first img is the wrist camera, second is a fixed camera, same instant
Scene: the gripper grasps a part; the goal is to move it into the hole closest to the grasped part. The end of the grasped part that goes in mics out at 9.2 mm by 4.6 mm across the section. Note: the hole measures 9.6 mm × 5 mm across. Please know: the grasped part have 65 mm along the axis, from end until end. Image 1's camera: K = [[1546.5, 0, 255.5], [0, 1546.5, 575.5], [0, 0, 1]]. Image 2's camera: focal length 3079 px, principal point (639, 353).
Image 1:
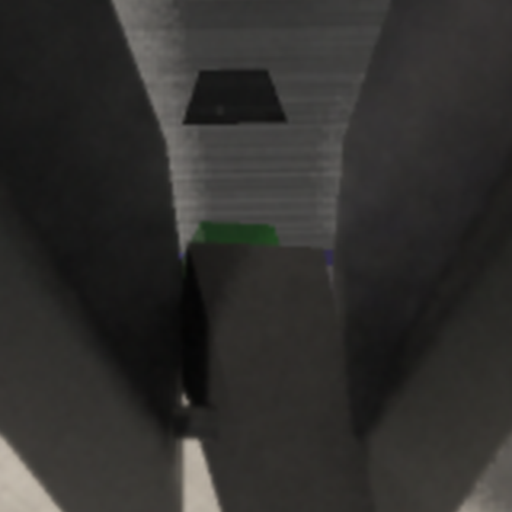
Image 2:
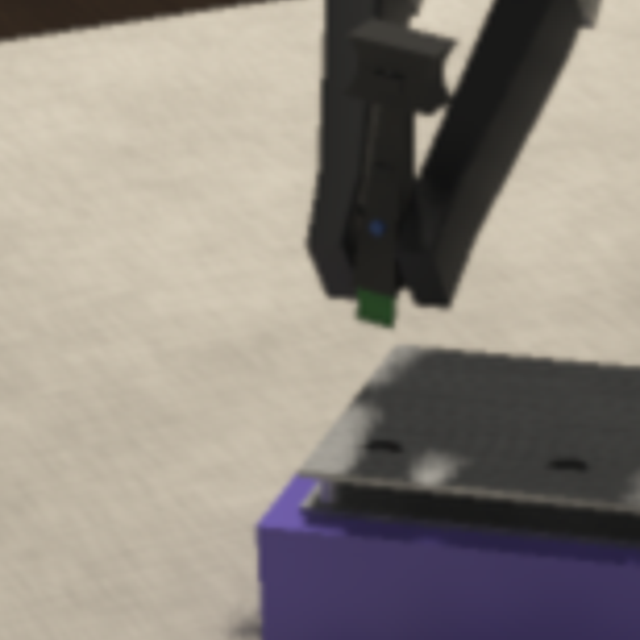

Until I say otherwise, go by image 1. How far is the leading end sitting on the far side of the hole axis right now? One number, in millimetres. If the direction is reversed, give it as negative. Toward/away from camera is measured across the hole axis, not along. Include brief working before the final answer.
Image 1: leading end at (233, 248), hole at (234, 97)
Image 2: leading end at (379, 321), hole at (384, 445)
Let g be the gap along the axis, d the offset away from image 1's camera, and s the offset to the right in image 1
s ≈ 0.0 mm
In image 1 it looks 11.3 mm out along the axis: 0.38 g + 0.92 d = 11.3
In image 2 it looks 26.8 mm out along the axis: 0.91 g - 0.4 d - 0.15 s = 26.8
Solving: g = 29.5 mm, d = 0.1 mm
So: 0.1
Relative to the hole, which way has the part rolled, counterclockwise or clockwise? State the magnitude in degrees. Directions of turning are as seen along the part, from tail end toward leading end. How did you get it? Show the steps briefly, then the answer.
Across its leading end, its midline runs from (177, 245) to (288, 251)
Matched to the hole, that would run from (177, 253) to (288, 244)
So it's rolled about 8° clockwise
So: Clockwise, 8°
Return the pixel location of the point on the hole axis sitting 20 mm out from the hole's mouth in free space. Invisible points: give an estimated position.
(233, 193)
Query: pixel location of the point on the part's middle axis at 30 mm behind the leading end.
(289, 474)
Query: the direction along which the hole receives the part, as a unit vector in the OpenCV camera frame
[-0.01, -0.64, 0.77]
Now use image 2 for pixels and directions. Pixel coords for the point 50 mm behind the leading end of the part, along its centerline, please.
(398, 105)
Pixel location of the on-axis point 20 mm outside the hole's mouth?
(380, 362)
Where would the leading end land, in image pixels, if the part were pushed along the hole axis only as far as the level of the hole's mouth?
(384, 445)
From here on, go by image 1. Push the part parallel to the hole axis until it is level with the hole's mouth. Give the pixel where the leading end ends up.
(234, 97)
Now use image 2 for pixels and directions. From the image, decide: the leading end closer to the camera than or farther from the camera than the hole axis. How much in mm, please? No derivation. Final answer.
0.0 mm
